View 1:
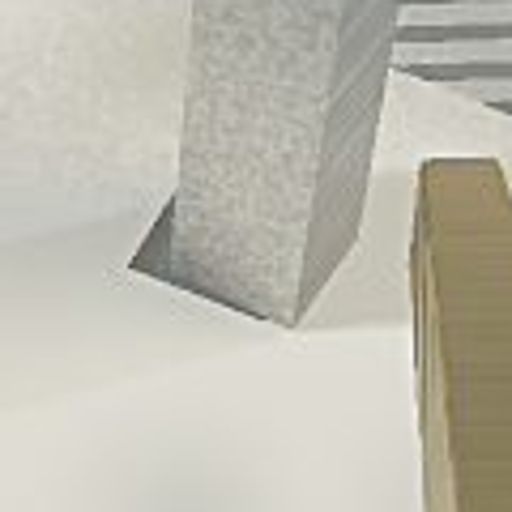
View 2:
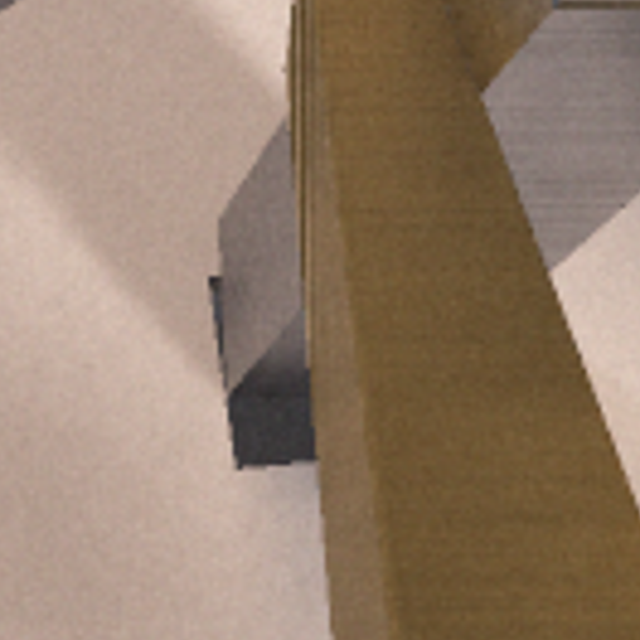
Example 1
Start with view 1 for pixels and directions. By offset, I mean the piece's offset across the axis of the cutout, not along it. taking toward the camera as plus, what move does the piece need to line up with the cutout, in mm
-1.0 mm

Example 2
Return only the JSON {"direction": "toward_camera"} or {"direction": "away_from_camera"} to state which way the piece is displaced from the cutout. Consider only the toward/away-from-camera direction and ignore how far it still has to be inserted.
{"direction": "toward_camera"}

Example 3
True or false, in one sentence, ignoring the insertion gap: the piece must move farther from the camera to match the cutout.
True, it must move farther from the camera.

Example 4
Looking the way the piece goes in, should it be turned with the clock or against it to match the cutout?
Against it

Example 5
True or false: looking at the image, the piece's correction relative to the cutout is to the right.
False

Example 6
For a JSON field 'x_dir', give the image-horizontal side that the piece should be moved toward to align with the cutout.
left

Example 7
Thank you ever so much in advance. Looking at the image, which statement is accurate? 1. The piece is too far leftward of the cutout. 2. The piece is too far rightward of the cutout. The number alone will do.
2
